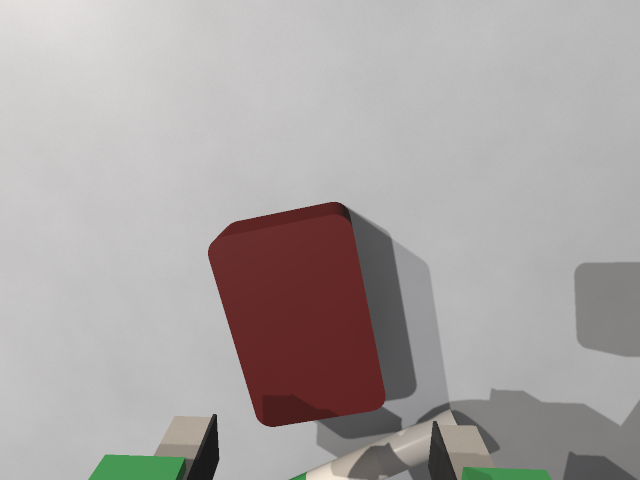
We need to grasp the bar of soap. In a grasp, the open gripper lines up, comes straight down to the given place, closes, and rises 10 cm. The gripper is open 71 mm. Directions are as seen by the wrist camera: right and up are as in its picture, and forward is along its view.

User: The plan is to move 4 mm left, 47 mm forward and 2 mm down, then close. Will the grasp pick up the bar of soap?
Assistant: Yes.

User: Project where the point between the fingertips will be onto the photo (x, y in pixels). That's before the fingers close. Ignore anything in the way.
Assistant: [314, 395]
